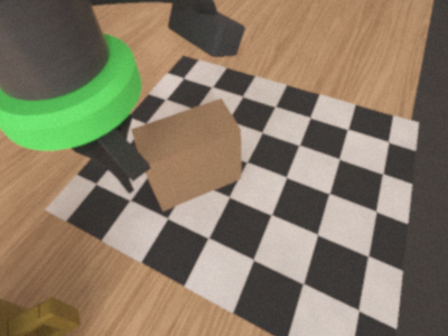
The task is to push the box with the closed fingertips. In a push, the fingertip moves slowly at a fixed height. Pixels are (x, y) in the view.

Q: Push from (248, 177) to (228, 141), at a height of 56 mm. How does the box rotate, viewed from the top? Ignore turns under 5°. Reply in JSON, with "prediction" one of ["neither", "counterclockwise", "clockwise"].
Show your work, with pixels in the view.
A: In the view, it goes mostly up.
The center of mass is at (191, 156). Projected to the push's height, it's at (189, 148).
The push's line passes right of the center of mass.
Pushing up, right of the center of mass, turns it counterclockwise.
Answer: {"prediction": "counterclockwise"}
